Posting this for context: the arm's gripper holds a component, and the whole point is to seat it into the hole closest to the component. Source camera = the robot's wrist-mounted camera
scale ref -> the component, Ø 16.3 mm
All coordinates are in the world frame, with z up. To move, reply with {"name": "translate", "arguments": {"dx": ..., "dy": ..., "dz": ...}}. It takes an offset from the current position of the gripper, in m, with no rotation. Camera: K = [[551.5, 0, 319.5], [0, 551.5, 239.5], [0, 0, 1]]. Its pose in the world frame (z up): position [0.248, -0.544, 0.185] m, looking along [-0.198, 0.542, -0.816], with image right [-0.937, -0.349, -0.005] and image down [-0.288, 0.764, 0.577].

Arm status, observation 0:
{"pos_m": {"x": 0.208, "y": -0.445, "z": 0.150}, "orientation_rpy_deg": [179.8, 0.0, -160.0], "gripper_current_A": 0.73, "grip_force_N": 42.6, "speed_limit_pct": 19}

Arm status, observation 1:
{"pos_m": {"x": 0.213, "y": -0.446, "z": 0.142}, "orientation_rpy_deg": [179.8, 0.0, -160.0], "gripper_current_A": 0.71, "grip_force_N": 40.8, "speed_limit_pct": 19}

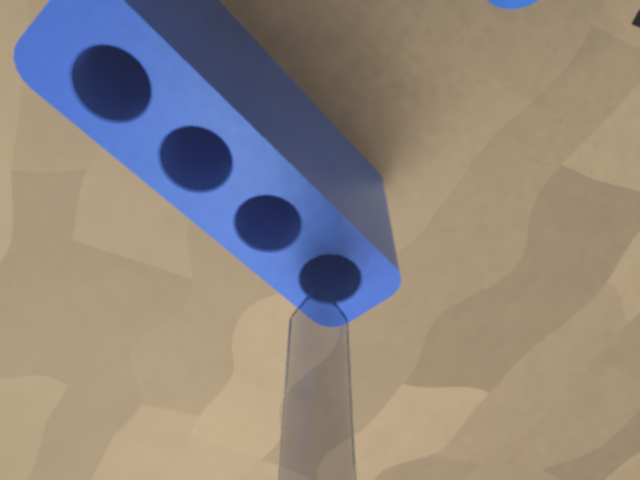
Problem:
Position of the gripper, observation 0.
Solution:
{"x": 0.208, "y": -0.445, "z": 0.150}

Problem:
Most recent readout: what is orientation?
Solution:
[179.8, 0.0, -160.0]

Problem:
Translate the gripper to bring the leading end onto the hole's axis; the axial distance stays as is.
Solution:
{"name": "translate", "arguments": {"dx": -0.002, "dy": -0.003, "dz": 0.000}}
